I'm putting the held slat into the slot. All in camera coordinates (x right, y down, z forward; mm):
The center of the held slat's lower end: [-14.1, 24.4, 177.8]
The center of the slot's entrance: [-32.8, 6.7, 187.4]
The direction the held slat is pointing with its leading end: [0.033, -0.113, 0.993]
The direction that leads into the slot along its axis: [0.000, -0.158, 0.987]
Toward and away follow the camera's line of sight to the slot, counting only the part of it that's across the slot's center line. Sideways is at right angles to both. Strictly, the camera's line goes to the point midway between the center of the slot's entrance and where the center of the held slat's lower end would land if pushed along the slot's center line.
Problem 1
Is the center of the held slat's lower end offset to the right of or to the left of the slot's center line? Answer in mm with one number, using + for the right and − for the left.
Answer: 24.0
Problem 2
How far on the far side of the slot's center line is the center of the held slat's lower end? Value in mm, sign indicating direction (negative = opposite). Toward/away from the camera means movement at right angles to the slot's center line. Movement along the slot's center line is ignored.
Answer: 5.3
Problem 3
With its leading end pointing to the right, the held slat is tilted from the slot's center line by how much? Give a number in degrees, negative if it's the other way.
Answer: 2.9
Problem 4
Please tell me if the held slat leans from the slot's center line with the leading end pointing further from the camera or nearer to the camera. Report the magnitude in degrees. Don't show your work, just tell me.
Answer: further, 1.4°
